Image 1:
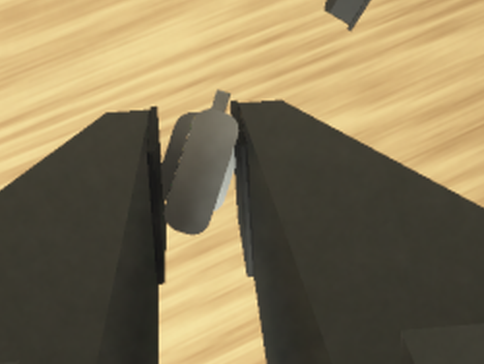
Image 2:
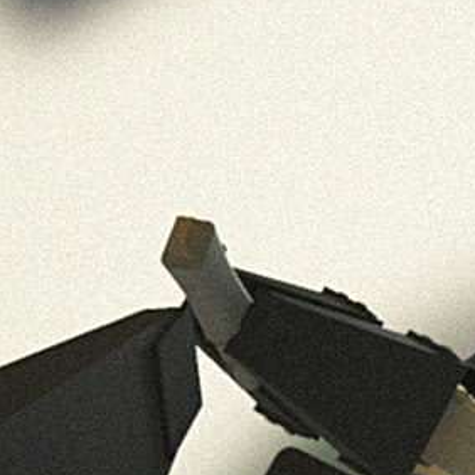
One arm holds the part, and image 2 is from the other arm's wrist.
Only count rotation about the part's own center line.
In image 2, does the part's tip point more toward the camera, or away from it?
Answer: toward
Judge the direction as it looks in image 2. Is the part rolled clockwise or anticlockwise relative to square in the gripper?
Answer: anticlockwise
